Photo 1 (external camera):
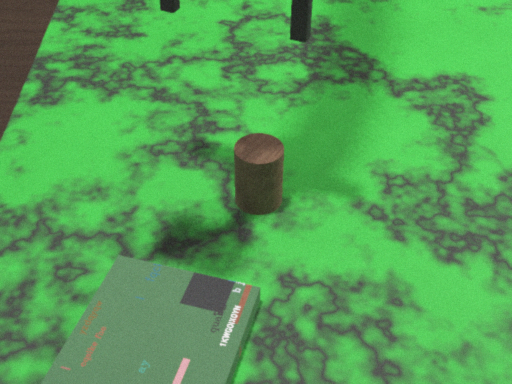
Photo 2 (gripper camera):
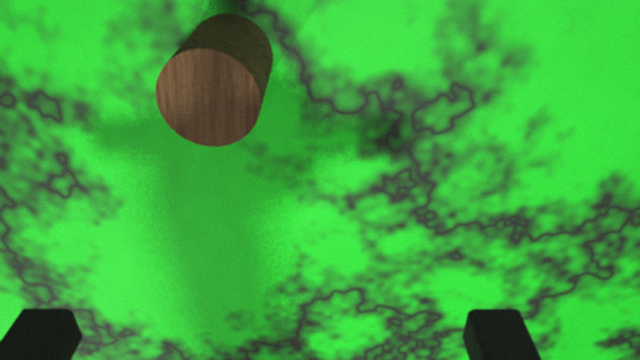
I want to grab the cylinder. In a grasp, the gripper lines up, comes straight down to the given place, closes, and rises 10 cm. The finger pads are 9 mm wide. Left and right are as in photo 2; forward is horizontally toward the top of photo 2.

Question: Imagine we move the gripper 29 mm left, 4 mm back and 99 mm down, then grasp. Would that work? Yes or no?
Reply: No

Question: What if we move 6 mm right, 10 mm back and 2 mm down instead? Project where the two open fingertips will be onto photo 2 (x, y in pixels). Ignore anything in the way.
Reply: (122, 347) and (482, 348)

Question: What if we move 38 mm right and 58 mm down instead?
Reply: (286, 174) and (542, 174)

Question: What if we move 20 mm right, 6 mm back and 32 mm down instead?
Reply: (213, 246) and (507, 246)

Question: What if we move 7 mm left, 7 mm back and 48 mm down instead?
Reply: (131, 213) and (396, 213)

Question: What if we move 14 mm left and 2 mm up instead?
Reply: (3, 331) and (395, 332)
